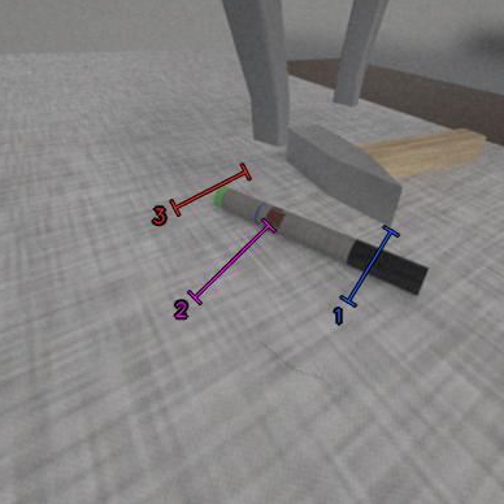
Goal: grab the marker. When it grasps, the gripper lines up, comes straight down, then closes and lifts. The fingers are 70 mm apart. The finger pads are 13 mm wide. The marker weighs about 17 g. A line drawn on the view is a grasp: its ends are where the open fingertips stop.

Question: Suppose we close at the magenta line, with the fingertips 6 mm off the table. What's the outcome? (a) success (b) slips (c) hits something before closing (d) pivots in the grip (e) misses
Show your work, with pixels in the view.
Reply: Open fingertips: (194, 297) and (268, 225)
Way in: a finger hits the marker at (265, 204).
Answer: c
